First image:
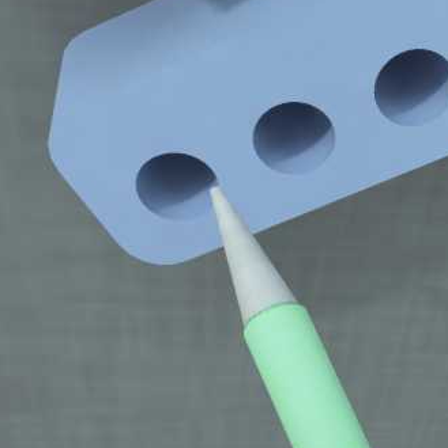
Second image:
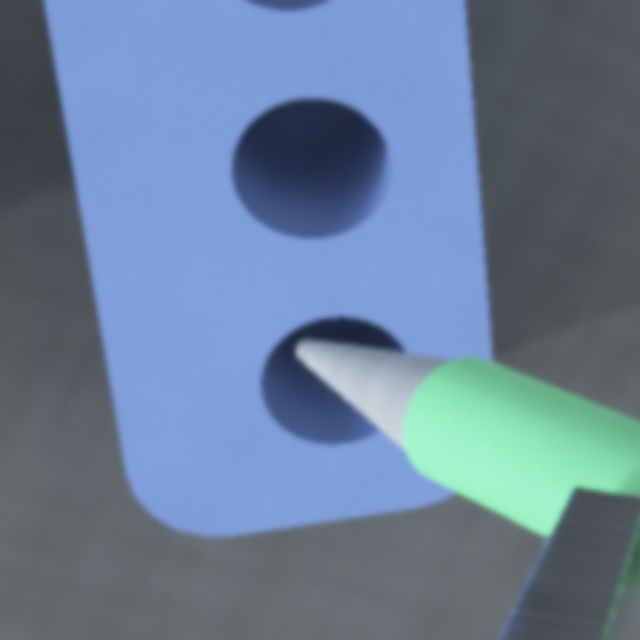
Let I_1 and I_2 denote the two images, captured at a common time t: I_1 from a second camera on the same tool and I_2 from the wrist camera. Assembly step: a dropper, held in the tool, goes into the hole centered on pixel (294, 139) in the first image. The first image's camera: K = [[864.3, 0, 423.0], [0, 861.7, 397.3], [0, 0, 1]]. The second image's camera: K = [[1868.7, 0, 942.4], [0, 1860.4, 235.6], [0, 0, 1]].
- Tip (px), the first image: [215, 190]
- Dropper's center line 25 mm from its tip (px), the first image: [264, 298]
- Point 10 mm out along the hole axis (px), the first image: [299, 167]
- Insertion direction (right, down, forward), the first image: [-0.18, -0.74, 0.64]
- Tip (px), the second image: [306, 350]
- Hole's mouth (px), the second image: [312, 169]
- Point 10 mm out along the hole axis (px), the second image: [317, 204]
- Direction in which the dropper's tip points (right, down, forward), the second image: [-0.72, -0.18, 0.67]
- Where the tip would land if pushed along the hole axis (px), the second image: [302, 308]
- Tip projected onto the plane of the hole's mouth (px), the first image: [213, 159]

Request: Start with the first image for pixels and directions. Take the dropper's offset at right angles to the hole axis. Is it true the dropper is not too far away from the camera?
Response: No

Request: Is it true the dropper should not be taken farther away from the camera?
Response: Yes

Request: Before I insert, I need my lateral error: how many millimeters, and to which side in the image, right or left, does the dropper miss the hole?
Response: 16 mm, left

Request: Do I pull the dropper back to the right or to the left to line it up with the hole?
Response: right

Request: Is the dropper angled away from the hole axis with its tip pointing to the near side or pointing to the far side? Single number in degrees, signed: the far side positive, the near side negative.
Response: -22

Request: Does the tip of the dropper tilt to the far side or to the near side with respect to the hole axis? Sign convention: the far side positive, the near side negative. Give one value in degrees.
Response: -22
